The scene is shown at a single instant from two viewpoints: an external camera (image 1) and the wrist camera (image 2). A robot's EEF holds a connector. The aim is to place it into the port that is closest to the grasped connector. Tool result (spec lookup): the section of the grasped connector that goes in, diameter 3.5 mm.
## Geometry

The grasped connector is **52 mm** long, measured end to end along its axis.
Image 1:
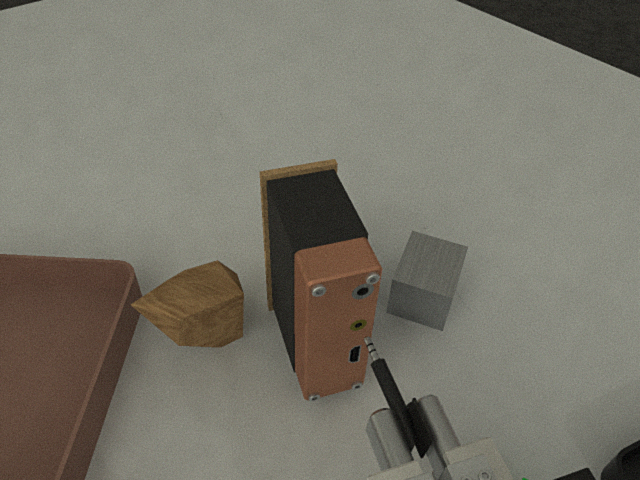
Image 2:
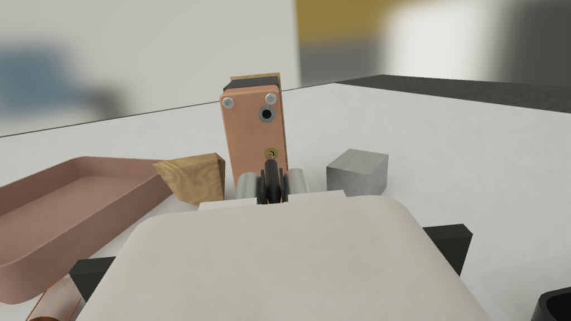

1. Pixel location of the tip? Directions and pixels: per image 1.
(366, 337)
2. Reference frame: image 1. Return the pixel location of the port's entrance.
(358, 325)
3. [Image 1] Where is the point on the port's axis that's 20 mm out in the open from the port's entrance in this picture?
(372, 357)
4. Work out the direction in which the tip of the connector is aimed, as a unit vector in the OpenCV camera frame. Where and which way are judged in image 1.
[-0.34, -0.74, 0.59]
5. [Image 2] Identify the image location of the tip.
(269, 153)
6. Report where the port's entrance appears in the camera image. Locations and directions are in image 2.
(271, 154)
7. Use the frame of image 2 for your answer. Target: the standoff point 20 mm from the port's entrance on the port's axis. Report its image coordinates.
(271, 166)
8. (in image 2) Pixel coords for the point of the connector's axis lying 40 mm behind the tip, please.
(273, 189)
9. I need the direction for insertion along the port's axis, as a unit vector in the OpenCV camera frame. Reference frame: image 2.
[-0.05, -0.38, 0.92]
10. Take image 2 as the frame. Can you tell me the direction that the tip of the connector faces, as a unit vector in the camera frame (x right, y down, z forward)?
[-0.09, -0.46, 0.88]
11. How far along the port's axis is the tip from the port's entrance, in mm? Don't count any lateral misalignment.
11.1 mm
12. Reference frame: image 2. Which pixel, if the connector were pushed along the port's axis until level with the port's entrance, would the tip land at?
(270, 147)
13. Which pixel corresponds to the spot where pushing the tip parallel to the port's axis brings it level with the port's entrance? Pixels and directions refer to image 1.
(358, 320)
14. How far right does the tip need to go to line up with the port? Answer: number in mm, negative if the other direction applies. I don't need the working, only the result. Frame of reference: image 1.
-1.1
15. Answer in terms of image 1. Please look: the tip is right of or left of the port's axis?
right
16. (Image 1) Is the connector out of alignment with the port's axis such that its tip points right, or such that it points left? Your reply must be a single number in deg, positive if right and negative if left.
-0.6
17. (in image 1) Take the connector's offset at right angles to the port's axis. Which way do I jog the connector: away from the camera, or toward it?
away
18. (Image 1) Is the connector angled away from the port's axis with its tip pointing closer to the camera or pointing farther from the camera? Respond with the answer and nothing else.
closer
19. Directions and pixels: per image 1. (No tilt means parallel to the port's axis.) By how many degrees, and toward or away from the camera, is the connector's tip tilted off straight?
5.5 degrees, toward the camera.
